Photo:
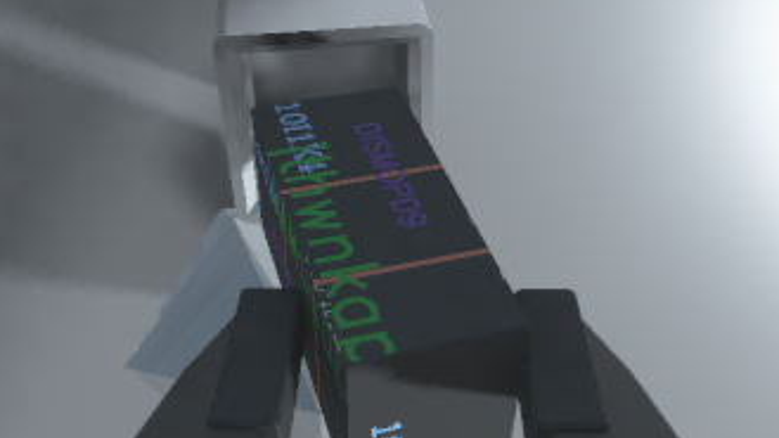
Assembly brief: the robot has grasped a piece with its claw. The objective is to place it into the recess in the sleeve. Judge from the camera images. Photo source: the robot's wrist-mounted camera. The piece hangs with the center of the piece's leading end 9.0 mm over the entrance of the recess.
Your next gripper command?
Tilt the piece's tail end 11° left and 7° towards the camera, pivoting on its tip. Then push it straight in.
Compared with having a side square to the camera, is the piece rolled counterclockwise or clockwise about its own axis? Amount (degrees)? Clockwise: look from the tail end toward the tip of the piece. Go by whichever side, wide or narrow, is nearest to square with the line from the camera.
clockwise, 17°
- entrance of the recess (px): (330, 129)
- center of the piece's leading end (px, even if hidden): (326, 156)
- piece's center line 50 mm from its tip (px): (413, 360)
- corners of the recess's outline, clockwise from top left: (238, 58), (409, 47), (411, 192), (257, 204)
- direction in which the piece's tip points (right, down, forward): [-0.29, -0.67, 0.68]
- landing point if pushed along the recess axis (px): (324, 132)
